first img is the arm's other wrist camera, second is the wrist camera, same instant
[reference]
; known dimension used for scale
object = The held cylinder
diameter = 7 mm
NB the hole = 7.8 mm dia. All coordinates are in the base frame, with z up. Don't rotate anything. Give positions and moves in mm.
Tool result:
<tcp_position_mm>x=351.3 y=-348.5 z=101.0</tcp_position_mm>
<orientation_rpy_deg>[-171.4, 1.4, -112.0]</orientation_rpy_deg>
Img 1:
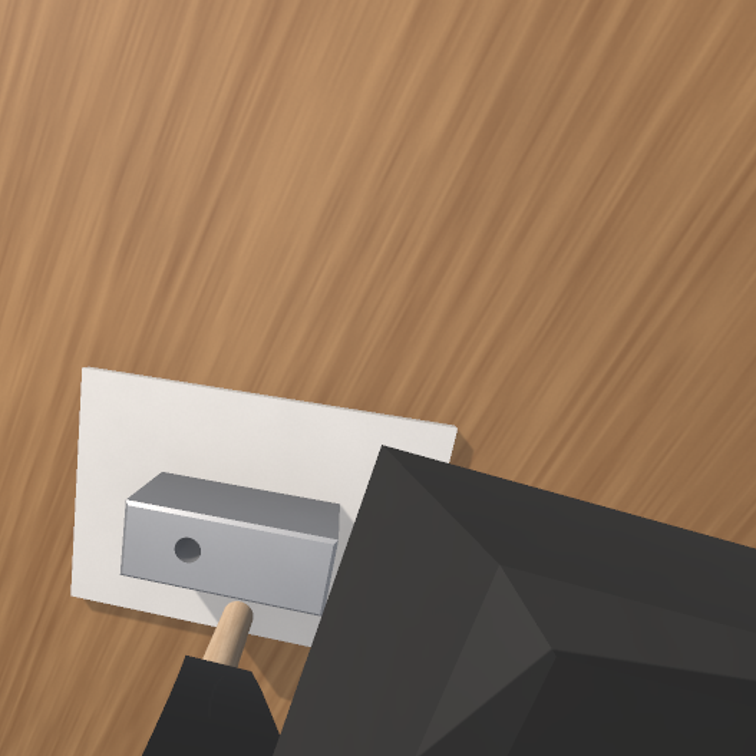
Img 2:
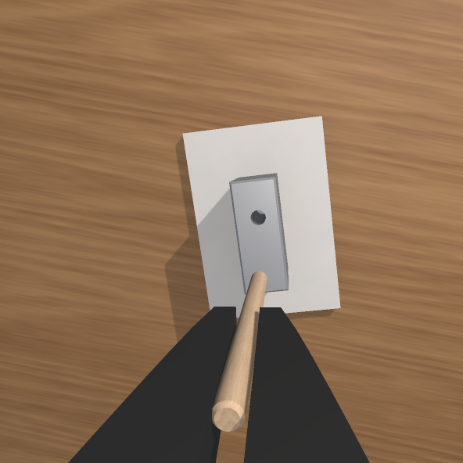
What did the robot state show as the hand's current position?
x=351.3 y=-348.5 z=101.0
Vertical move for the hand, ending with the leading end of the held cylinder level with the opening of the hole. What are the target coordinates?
x=351.3 y=-348.5 z=71.8
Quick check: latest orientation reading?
[-171.4, 1.4, -112.0]
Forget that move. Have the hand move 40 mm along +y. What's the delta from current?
x=0.0 y=40.0 z=0.0
